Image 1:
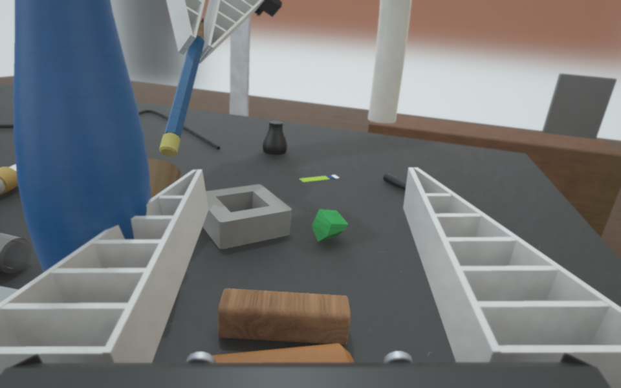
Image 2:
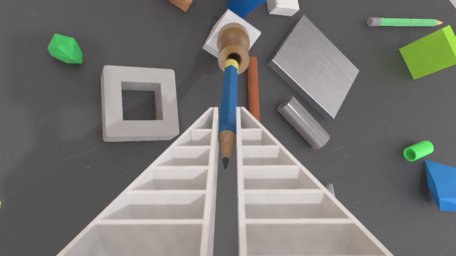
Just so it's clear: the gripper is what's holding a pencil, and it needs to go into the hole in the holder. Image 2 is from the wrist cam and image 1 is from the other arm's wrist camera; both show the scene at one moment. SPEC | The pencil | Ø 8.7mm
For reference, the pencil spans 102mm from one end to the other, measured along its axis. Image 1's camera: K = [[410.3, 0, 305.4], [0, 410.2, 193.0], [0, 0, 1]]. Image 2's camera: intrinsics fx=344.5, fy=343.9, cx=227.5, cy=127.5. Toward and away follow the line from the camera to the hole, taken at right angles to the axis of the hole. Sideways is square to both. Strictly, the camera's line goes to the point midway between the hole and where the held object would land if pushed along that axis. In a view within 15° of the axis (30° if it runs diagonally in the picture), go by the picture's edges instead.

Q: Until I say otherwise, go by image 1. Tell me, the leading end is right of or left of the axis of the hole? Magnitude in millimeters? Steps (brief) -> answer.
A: Leading end at (167, 153), hole at (159, 170)
Gap along the axis ≈ 10.4 mm
Pushed straight in, it lands at (163, 170)
Its miss has a component of 3.7 px right
Scale that way ≈ 2.15 px/mm
Offset = 3.7 / 2.15 = 1.7 mm
Answer: 1.7 mm right

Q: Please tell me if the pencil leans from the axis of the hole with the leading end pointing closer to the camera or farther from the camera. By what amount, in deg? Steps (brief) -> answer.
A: Leading end at (167, 153)
50 mm back along its center line: (187, 80)
If it were straight, that would be at (185, 79)
The difference has a component of 0.3 px farther from the camera
At about 1.18 px/mm, that's 0.3 / 1.18 = 0.3 mm
Its tail end leans asin(0.3 / 50) = 0° that way
Answer: 0°

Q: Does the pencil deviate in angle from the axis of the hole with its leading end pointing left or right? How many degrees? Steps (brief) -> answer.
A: Leading end at (167, 153)
50 mm back along its center line: (187, 80)
If it were straight, that would be at (185, 79)
The difference has a component of 1.8 px right
At about 1.88 px/mm, that's 1.8 / 1.88 = 1.0 mm
Its tail end leans asin(1.0 / 50) = 1° that way, so its leading end points left
Answer: 1° left
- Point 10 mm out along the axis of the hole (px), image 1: (164, 153)
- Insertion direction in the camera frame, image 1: [-0.04, 0.88, -0.47]
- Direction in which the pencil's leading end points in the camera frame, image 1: [-0.05, 0.87, -0.48]
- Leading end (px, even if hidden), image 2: (231, 65)
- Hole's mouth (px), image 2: (233, 60)
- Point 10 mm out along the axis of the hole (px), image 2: (233, 66)
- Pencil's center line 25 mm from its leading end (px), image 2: (230, 81)
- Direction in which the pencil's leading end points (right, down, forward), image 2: [0.03, -0.52, 0.85]
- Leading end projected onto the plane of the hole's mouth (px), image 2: (231, 59)

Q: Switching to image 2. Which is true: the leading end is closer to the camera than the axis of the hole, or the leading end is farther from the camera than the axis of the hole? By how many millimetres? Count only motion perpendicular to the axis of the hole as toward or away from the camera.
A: 0.7 mm closer
